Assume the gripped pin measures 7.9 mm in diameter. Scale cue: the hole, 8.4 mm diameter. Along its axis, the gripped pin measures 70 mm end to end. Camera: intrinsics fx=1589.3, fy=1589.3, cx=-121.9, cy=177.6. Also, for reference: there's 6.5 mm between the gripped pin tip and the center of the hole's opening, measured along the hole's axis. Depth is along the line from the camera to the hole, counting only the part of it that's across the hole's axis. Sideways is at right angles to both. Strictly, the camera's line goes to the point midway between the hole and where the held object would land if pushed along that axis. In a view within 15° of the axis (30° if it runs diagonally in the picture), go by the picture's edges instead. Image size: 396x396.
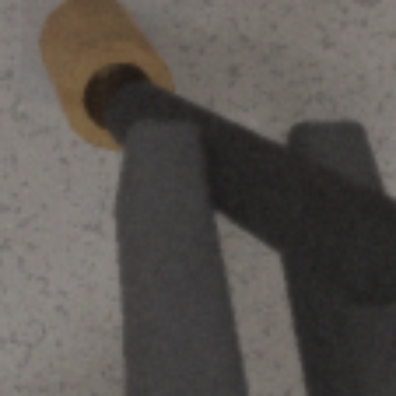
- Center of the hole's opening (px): [119, 97]
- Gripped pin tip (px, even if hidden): [137, 114]
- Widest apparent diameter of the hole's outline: 73 px
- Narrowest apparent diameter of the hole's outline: 69 px
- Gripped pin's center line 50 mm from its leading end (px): [287, 201]
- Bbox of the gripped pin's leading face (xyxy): [112, 90, 162, 139]
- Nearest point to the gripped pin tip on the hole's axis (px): [127, 112]
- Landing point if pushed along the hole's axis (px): [128, 100]
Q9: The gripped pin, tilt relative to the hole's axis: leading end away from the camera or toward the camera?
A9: Away
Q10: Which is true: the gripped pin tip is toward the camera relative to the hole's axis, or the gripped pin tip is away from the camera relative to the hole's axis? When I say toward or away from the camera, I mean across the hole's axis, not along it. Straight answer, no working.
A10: Away
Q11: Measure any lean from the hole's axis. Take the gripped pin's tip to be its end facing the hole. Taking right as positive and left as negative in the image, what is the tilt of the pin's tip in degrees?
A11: -8°
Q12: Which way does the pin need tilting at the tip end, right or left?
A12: Right
